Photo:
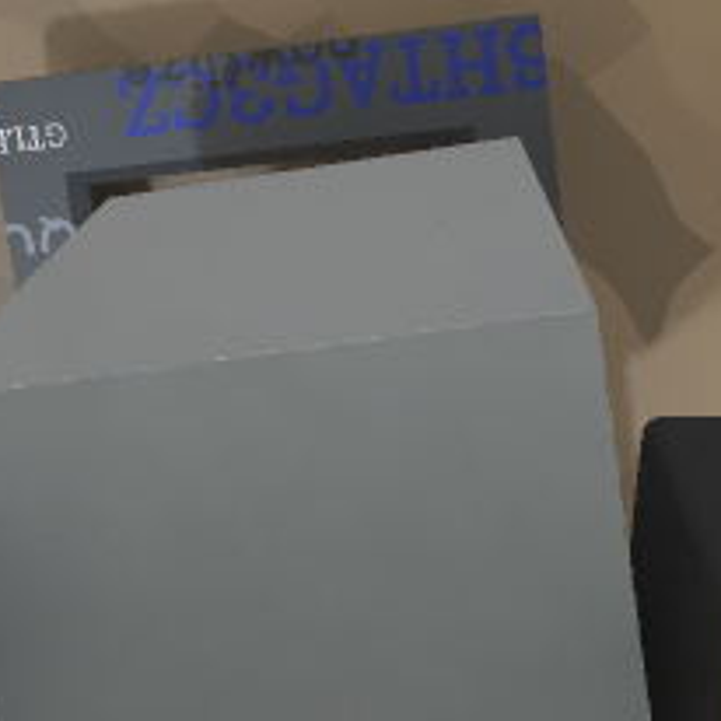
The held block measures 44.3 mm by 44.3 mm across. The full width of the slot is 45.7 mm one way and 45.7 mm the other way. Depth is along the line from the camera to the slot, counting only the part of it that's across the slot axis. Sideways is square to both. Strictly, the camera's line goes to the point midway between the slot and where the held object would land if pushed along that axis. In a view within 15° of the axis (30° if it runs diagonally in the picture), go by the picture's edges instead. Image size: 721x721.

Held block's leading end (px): [343, 363]
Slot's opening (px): [292, 352]
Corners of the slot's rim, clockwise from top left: [82, 187], [459, 144], [504, 517], [140, 542]
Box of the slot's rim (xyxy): [82, 144, 504, 542]
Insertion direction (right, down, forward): [0.14, -0.16, 0.98]
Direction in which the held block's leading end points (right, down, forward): [0.07, -0.20, 0.98]
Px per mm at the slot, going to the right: 8.3
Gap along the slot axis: 13.5 mm
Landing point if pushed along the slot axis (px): [357, 329]
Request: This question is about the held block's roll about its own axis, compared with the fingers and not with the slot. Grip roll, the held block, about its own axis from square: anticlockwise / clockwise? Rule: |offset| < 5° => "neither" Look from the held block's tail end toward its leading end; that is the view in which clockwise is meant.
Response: Anticlockwise
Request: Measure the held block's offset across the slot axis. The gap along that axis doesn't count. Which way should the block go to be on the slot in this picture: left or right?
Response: left
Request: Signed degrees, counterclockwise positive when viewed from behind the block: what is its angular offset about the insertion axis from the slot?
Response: +2
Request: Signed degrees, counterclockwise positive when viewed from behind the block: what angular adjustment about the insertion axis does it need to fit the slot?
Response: -2
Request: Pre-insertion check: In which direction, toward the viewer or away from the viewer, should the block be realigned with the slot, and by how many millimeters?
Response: Away from the viewer, 6.0 mm
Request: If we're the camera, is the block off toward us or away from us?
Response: toward us
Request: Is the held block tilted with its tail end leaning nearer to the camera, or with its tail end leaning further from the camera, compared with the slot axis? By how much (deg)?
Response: 1° further
